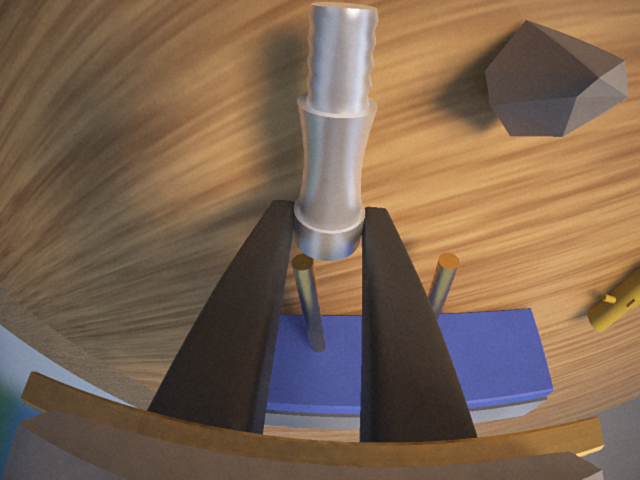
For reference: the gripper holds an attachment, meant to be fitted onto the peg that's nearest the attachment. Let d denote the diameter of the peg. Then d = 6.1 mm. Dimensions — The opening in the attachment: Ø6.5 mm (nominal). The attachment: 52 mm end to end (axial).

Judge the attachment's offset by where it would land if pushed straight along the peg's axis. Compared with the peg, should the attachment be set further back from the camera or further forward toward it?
Further back
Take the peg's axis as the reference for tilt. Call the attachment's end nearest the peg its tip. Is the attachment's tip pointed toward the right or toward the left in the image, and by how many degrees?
Toward the left, 7°
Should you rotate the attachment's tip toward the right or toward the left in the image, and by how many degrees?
Toward the right, 7°
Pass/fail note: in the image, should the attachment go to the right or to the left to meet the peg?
To the left
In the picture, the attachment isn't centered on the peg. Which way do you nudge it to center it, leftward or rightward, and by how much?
Leftward, 7 mm
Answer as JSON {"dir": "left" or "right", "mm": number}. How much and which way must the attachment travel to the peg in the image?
{"dir": "left", "mm": 7}
